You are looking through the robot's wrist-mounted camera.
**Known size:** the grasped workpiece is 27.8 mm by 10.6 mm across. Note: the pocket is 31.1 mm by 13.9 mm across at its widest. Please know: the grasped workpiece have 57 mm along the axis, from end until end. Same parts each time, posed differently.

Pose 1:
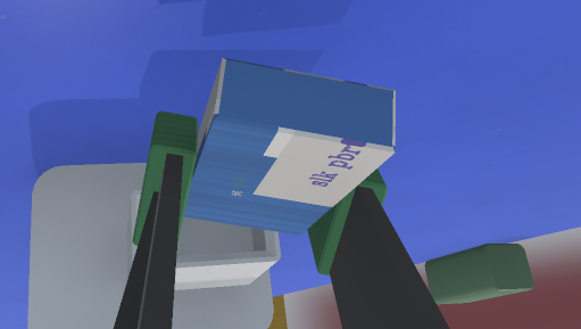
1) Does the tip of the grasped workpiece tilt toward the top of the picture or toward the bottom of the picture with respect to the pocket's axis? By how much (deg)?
0°

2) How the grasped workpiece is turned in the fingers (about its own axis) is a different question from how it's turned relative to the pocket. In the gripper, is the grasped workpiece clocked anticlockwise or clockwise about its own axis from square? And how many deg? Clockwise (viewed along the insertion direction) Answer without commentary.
0°
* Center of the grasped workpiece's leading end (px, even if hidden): [242, 203]
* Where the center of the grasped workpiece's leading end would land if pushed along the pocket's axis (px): [226, 226]
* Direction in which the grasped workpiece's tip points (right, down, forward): [-0.18, 0.42, 0.89]
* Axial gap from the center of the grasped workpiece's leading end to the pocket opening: 21.9 mm

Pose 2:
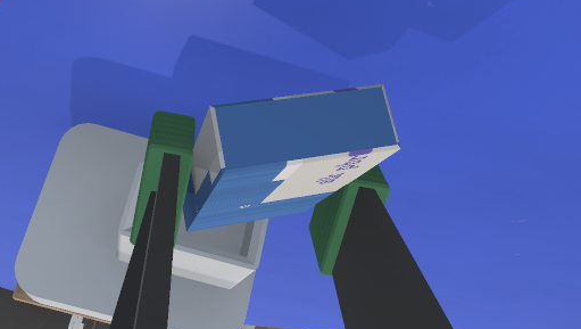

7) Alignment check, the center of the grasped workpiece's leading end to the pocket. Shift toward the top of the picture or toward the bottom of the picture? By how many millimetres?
Up, 2.1 mm

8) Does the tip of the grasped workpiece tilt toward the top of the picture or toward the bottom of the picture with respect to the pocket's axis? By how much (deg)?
Up, 4°

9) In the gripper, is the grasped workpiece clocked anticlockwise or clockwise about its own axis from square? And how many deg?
Anticlockwise, 18°
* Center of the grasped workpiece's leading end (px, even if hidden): [242, 199]
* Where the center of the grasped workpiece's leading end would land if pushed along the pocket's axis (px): [224, 223]
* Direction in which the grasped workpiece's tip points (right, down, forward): [-0.17, 0.34, 0.92]

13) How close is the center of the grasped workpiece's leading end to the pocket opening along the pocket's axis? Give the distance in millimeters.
Unclear from nearly end-on: probably 24 to 42 mm. A look from the side would settle it.

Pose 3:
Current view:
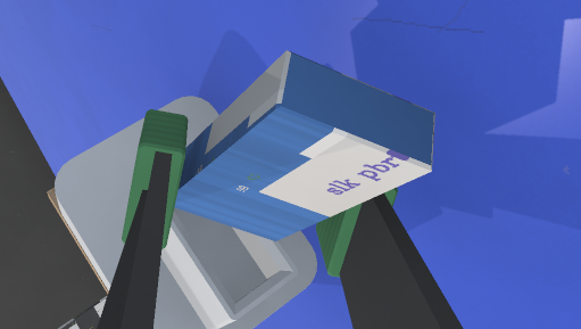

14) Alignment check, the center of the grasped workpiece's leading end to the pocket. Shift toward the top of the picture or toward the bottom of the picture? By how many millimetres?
Down, 3.6 mm

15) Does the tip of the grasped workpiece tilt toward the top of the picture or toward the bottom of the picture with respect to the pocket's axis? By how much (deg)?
Down, 1°

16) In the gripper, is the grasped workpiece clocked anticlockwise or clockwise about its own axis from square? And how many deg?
Clockwise, 5°
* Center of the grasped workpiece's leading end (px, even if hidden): [224, 201]
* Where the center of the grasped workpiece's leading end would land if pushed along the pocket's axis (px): [214, 216]
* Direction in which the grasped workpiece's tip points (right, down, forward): [-0.40, 0.39, 0.83]

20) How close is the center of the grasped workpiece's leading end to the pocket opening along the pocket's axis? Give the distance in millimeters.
Unclear from nearly end-on: probably 13 to 30 mm. A look from the side would settle it.
